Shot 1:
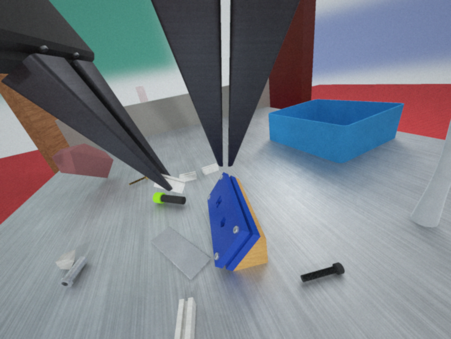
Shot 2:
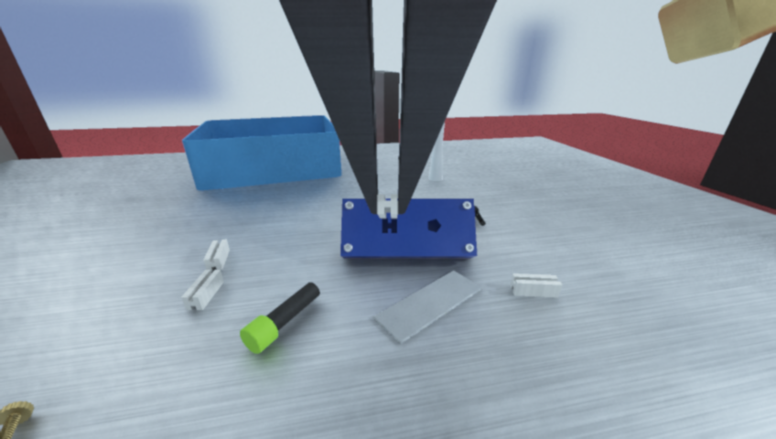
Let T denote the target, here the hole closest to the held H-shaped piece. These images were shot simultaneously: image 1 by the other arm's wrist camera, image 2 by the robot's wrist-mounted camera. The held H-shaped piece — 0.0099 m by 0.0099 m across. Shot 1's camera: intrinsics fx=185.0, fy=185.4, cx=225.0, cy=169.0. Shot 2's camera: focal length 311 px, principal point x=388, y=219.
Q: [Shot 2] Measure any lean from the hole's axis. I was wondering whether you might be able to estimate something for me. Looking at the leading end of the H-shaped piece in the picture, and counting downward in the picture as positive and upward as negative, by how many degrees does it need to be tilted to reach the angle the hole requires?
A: +8°
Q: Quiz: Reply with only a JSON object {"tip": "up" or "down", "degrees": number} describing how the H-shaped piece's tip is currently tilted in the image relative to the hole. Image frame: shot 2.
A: {"tip": "up", "degrees": 8}
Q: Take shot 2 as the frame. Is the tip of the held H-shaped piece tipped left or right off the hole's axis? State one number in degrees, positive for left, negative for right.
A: -1
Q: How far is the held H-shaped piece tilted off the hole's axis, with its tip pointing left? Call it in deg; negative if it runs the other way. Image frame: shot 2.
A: -1
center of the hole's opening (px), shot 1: x=218, y=201
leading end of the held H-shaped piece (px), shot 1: x=183, y=186
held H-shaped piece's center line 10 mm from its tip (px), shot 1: x=173, y=184
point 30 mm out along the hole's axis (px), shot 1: x=193, y=191
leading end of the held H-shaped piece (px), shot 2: x=388, y=209
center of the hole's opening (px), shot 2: x=389, y=225
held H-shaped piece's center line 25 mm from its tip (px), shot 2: x=387, y=204
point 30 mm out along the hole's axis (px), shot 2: x=389, y=215
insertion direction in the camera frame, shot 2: [0.00, 0.22, 0.97]
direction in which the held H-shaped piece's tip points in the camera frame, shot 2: [0.02, 0.08, 1.00]
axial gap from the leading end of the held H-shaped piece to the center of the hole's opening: 40.7 mm
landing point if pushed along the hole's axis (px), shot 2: x=388, y=224
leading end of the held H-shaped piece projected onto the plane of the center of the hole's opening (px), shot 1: x=219, y=200
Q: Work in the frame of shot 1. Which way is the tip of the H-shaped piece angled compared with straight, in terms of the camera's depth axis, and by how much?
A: Toward the camera, 5°
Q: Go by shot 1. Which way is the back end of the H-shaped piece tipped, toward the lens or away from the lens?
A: Away from the lens
